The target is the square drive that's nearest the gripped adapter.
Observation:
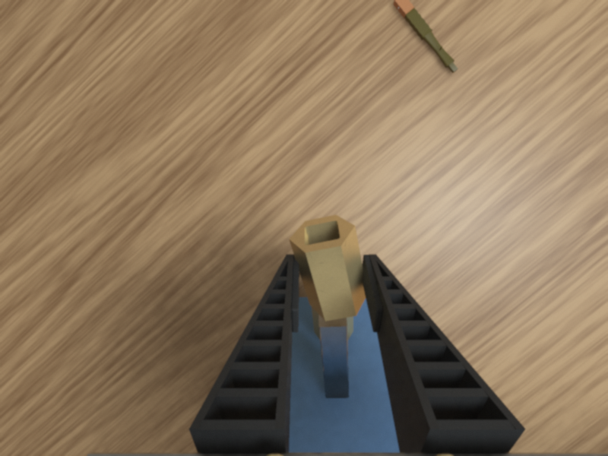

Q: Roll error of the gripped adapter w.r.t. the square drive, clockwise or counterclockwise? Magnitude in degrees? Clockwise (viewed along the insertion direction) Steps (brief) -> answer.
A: Across its leading end, its midline runs from [311, 304] to [365, 295]
Matched to the square drive, that would run from [311, 303] to [366, 295]
So it's rolled about 2° counterclockwise
Answer: Counterclockwise, 2°
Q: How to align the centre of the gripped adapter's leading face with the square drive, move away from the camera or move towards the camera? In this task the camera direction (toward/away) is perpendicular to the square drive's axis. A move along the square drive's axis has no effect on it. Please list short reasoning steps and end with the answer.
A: Leading end at [338, 299], square drive at [332, 316]
Gap along the axis ≈ 13.2 mm
Pushed straight on, it lands at [339, 320]
Its miss has a component of 5.0 px towards the camera
Scale that way ≈ 1.66 px/mm
Offset = 5.0 / 1.66 = 3.0 mm
Answer: Away
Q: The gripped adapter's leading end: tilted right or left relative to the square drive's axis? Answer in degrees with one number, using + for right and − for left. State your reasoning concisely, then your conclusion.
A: Leading end at [338, 299]
30 mm back along its center line: [324, 244]
If it were straight, that would be at [335, 243]
The difference has a component of 11.4 px left
At about 2.61 px/mm, that's 11.4 / 2.61 = 4.4 mm
Its tail end leans asin(4.4 / 30) = 8° that way, so its leading end points right
Answer: 8
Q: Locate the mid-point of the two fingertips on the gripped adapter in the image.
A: [330, 265]
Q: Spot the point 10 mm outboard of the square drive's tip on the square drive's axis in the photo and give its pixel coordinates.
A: [331, 300]
